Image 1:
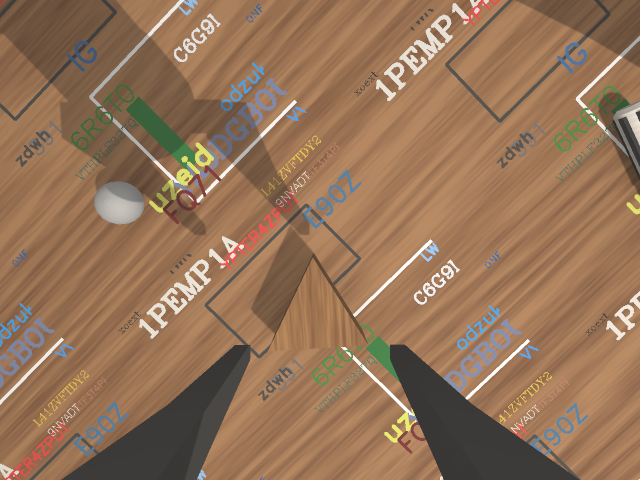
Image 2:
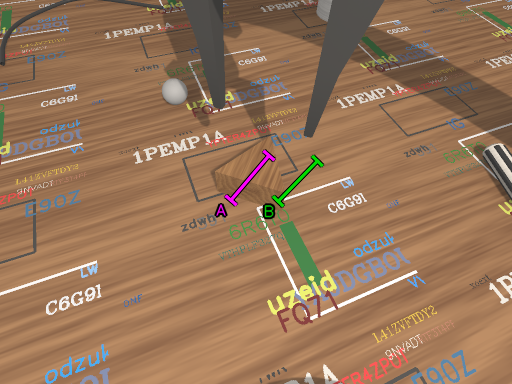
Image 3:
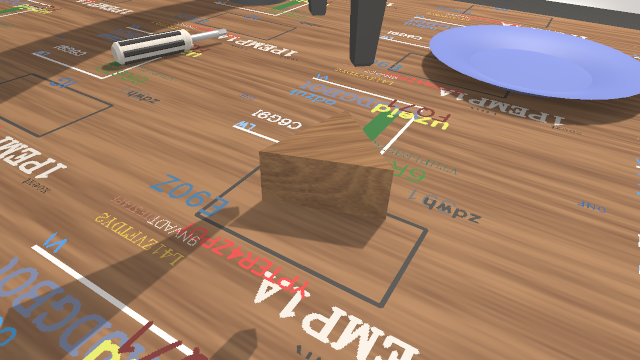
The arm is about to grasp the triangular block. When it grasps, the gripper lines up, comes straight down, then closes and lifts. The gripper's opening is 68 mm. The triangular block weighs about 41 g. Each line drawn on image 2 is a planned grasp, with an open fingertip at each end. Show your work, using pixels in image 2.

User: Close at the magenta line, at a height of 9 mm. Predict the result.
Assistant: Open fingertips: (230, 200) and (269, 155)
Way in: a finger hits the triangular block at (270, 136).
Answer: A finger hits the triangular block on the way in.
